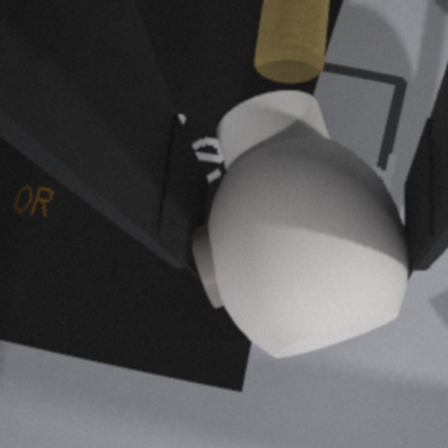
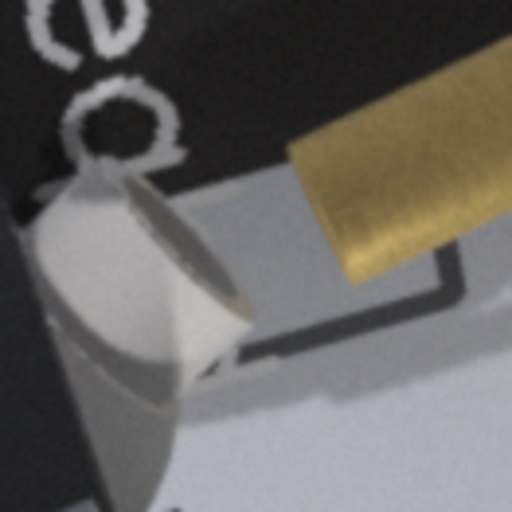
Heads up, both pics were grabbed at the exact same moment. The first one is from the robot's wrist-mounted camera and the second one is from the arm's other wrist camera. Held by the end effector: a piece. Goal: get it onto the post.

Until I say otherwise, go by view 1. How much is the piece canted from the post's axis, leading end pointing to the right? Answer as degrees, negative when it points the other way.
-19
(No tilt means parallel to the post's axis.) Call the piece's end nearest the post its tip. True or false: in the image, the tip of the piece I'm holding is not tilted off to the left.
False
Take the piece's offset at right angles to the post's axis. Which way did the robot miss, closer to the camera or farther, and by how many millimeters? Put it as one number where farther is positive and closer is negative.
+2.5 mm
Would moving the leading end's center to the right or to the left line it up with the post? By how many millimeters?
3.6 mm right
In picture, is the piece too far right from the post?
No
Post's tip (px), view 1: (288,64)
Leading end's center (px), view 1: (267,119)
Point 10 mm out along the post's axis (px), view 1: (285,99)
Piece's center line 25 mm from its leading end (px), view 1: (297,216)
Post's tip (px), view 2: (320,216)
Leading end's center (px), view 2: (181,237)
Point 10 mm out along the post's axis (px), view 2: (234,257)
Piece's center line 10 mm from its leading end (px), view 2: (113,300)
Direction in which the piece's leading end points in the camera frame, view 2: [0.67, -0.66, -0.34]
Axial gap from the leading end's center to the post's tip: 14.2 mm
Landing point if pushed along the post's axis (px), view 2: (302,178)
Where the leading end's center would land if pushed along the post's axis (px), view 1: (273,69)
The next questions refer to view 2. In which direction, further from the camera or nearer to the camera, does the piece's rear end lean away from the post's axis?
Further
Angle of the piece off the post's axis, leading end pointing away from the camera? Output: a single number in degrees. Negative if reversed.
-9
